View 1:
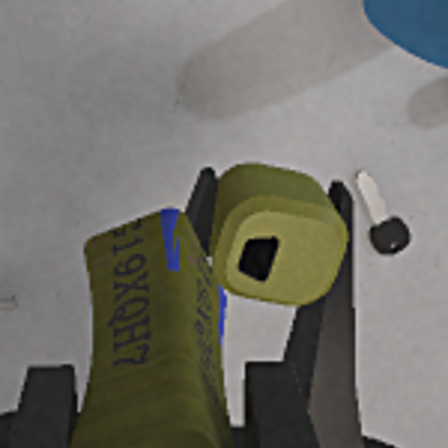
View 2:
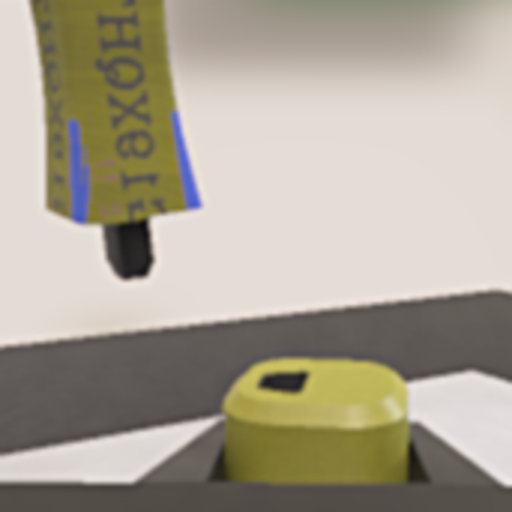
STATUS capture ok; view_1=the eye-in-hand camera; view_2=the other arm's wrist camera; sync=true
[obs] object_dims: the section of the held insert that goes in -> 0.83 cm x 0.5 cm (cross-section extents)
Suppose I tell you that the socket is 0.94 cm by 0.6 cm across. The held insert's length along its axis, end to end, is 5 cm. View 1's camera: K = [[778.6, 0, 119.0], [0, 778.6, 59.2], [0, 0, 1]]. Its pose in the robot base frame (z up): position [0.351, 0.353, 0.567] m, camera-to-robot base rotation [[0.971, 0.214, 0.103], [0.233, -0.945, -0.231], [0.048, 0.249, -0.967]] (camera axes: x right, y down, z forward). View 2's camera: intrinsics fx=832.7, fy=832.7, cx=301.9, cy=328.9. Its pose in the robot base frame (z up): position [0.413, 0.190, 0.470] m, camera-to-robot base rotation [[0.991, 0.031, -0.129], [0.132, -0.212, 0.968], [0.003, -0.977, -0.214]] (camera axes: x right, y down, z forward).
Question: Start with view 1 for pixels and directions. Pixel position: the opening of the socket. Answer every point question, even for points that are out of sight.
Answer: [257, 257]
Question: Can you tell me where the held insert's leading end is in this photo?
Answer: [154, 240]
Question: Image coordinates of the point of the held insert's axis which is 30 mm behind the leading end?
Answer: [159, 375]
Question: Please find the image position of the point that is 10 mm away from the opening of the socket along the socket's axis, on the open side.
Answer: [269, 289]
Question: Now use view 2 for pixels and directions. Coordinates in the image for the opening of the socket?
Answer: [282, 381]
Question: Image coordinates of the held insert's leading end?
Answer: [130, 276]
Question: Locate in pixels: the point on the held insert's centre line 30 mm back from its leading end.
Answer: [101, 43]
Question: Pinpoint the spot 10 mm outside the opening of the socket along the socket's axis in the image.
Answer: [282, 306]
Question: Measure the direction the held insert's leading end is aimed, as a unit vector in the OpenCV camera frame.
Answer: [0.06, 0.95, 0.31]
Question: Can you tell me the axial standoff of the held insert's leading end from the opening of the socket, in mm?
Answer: 12.1 mm
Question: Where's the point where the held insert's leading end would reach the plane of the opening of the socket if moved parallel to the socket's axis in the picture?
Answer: [135, 361]
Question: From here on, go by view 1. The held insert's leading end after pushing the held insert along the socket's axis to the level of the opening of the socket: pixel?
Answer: [149, 205]
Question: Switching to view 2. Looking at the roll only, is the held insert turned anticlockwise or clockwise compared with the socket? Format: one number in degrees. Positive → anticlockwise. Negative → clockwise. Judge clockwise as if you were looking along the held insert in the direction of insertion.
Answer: +39
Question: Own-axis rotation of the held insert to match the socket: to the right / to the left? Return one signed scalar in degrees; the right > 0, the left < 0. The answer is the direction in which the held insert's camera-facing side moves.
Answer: -39
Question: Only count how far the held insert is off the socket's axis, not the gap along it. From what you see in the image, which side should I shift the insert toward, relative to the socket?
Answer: The right
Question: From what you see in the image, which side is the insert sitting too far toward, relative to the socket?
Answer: The left
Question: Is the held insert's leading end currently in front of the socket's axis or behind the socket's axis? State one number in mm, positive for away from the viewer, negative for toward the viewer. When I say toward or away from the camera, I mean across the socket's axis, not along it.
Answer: +11.3
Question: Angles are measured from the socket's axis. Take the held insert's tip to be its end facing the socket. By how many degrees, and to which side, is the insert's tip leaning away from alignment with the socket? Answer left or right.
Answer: 3 degrees, right
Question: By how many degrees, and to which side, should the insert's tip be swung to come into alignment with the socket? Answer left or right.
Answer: 3 degrees, left
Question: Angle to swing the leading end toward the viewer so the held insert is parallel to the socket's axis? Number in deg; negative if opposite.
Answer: +3
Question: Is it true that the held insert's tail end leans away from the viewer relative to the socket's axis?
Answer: no
